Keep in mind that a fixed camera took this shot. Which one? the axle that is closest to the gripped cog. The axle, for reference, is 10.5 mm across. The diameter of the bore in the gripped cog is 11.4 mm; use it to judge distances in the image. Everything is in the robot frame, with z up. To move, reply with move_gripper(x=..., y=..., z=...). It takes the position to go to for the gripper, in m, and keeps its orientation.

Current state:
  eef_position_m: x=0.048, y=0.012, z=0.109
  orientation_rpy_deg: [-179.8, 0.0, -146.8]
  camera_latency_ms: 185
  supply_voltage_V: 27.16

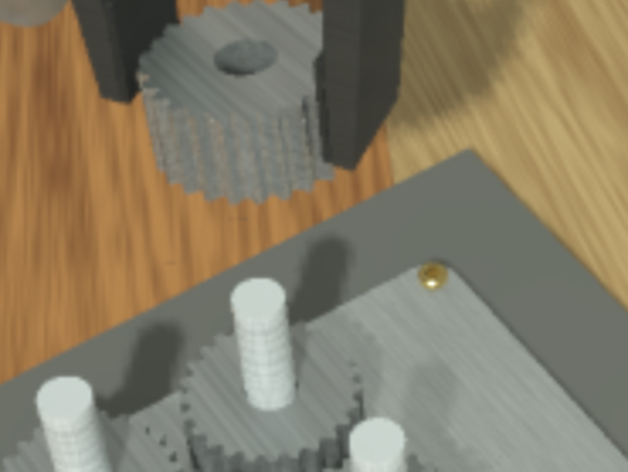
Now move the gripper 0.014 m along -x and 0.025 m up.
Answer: move_gripper(x=0.034, y=0.012, z=0.134)
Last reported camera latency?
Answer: 185 ms
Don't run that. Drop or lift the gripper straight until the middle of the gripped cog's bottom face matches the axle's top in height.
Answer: move_gripper(x=0.048, y=0.012, z=0.062)
